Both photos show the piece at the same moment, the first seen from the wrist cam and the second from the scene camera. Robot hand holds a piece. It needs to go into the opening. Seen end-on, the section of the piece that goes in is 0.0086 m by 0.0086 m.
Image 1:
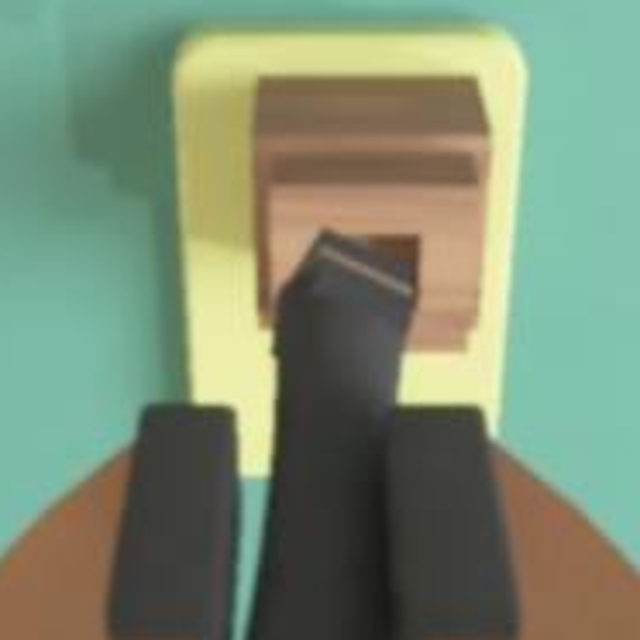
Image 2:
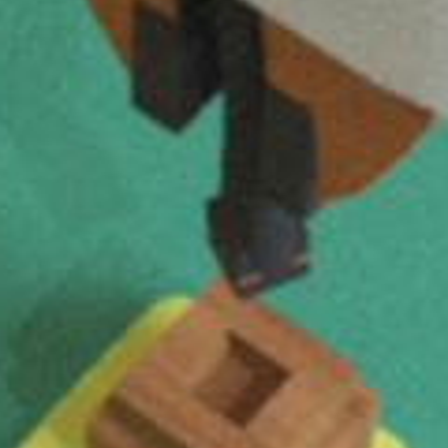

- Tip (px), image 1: [343, 280]
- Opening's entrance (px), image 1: [372, 273]
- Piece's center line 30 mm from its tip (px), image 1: [325, 554]
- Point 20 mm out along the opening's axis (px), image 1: [383, 413]
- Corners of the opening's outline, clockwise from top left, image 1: [325, 233], [422, 233], [418, 311], [325, 311]
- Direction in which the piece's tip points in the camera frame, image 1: [0.06, -0.45, 0.89]
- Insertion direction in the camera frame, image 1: [0.00, -0.45, 0.90]
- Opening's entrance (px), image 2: [235, 378]
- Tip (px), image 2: [258, 260]
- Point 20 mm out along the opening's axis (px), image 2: [242, 280]
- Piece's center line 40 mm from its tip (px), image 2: [253, 31]
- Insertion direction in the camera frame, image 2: [-0.03, 0.69, 0.72]
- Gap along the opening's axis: 12 mm
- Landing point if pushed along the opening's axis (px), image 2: [253, 317]
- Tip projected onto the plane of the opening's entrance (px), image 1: [341, 207]
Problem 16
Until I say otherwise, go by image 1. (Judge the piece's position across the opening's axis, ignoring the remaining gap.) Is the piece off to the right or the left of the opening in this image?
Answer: The left
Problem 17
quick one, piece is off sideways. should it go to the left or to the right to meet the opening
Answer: to the right
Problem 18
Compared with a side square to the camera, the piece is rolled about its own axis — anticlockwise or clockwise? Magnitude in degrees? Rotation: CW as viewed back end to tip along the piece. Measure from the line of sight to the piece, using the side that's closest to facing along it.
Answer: Clockwise, 26°
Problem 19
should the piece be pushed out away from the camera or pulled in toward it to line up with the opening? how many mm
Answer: pushed out away from the camera, 8 mm
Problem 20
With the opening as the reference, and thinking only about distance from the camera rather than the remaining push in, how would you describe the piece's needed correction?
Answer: Further from the camera
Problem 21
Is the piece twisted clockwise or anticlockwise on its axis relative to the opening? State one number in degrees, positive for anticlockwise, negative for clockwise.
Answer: -28
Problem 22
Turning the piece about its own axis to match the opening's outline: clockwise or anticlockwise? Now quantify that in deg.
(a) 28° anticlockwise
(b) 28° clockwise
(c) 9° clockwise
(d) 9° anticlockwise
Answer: a
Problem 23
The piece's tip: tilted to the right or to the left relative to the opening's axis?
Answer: Right
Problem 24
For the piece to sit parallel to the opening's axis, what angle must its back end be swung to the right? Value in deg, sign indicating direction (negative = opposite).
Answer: 4
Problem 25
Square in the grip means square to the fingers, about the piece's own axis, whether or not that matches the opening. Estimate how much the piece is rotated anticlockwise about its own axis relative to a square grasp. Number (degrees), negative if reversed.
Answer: -28
